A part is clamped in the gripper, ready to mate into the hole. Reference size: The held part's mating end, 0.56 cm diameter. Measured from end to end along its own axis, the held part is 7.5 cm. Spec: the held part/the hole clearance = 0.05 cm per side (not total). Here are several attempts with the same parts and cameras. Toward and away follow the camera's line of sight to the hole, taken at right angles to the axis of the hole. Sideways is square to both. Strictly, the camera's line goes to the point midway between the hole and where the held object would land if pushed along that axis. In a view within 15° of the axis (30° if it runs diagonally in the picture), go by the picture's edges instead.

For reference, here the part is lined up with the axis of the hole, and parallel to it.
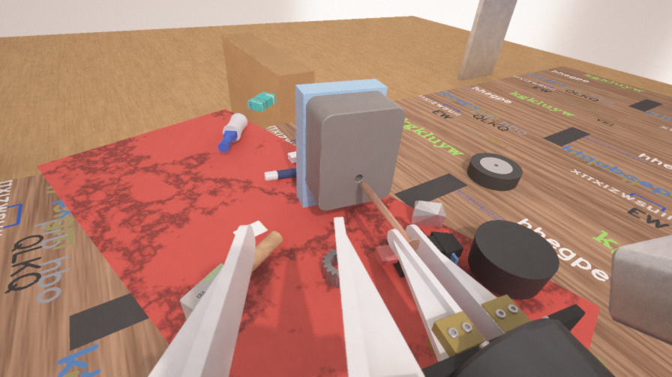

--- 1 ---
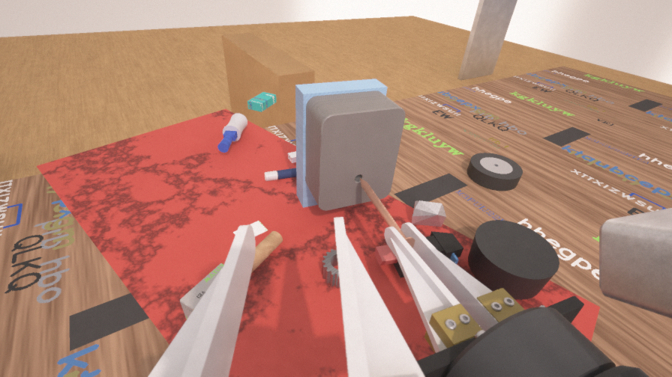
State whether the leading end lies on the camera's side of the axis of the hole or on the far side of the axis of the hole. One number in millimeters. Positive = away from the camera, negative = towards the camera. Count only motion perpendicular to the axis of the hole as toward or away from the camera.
-1.3
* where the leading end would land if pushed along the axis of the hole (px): (359, 177)
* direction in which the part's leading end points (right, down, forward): [-0.33, -0.58, 0.74]

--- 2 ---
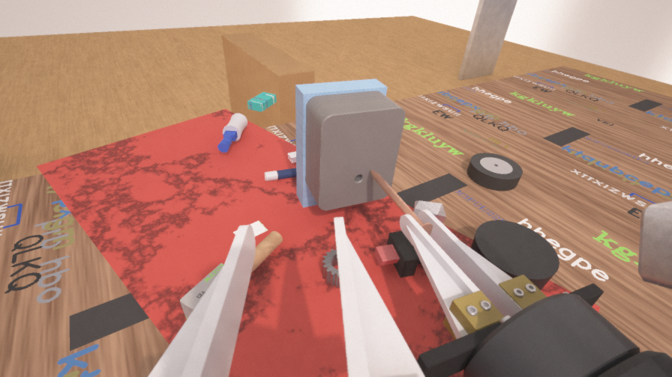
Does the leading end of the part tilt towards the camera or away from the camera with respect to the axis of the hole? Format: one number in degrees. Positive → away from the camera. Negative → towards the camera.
0.6
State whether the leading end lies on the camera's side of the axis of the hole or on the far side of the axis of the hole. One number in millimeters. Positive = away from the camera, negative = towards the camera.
-0.6
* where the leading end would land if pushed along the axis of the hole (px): (369, 169)
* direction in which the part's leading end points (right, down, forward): [-0.38, -0.56, 0.74]

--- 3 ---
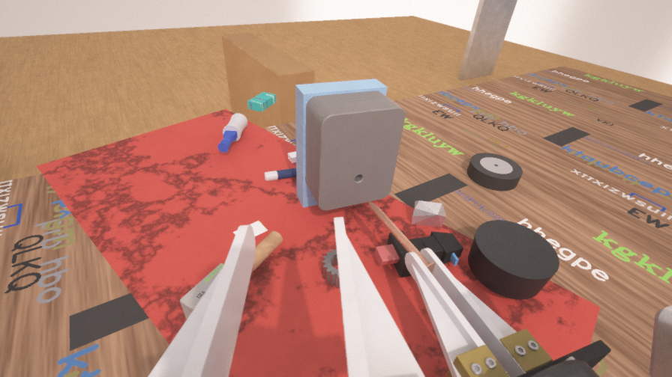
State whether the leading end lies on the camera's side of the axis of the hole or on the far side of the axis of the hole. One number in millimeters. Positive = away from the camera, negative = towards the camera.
7.8
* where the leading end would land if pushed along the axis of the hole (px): (358, 187)
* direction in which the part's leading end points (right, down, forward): [-0.44, -0.54, 0.72]

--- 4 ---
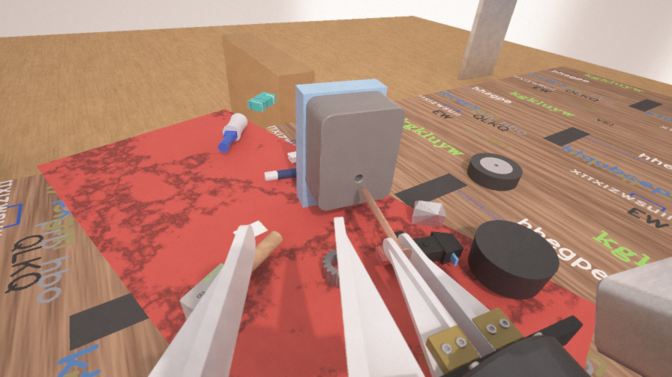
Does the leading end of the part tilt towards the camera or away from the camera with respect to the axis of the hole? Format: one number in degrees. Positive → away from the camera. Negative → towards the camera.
3.1
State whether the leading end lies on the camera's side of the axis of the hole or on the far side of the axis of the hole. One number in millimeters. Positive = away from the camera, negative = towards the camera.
1.0
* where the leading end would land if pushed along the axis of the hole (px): (357, 181)
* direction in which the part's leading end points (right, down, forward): [-0.29, -0.58, 0.76]

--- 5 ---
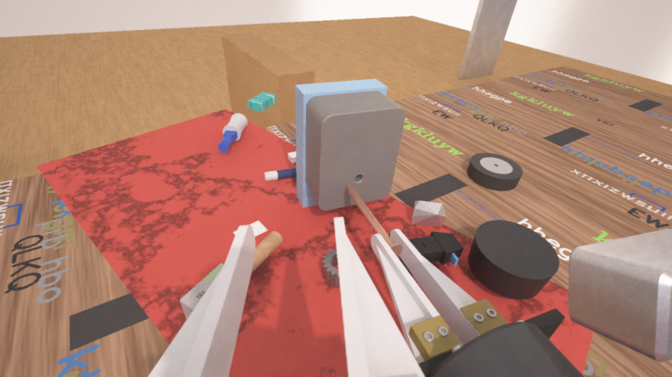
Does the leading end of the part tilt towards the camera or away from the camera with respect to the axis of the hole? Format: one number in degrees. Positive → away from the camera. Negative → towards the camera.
0.0
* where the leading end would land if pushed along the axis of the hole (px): (346, 184)
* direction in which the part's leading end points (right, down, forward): [-0.37, -0.57, 0.73]

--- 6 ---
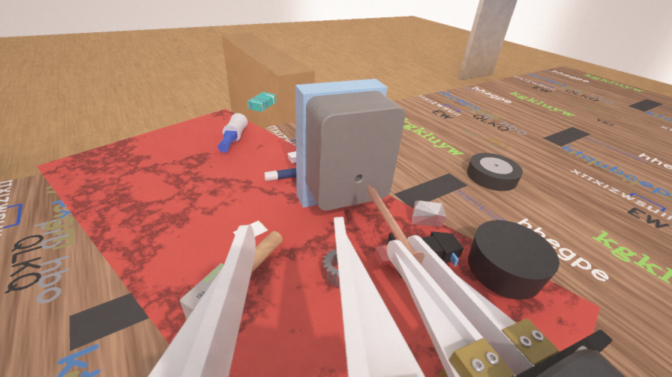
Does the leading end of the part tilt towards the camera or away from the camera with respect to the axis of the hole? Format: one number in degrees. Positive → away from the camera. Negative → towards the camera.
3.8
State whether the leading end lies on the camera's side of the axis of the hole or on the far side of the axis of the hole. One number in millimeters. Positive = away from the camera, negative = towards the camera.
-11.5
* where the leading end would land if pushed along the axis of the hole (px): (354, 168)
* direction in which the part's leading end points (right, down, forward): [-0.28, -0.57, 0.77]

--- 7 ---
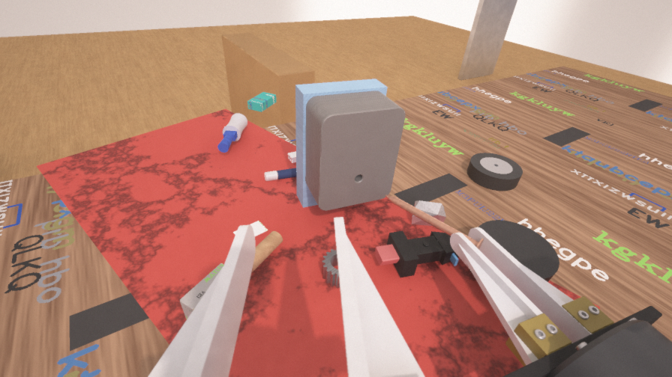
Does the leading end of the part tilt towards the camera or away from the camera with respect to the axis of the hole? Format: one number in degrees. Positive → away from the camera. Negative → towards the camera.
-16.3
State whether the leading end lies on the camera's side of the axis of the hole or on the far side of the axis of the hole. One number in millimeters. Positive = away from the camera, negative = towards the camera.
9.1
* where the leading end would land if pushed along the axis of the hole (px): (371, 178)
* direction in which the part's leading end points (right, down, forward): [-0.74, -0.44, 0.51]
